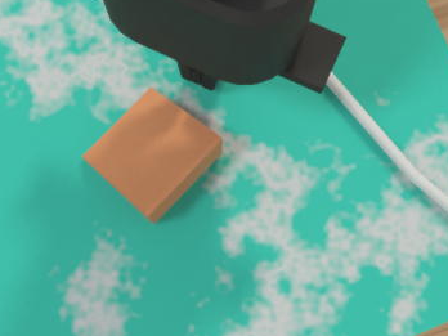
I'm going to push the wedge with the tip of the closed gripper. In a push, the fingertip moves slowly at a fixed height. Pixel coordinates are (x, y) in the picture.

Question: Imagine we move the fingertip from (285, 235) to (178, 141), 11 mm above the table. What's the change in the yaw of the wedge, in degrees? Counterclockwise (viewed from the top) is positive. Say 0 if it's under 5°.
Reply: 27
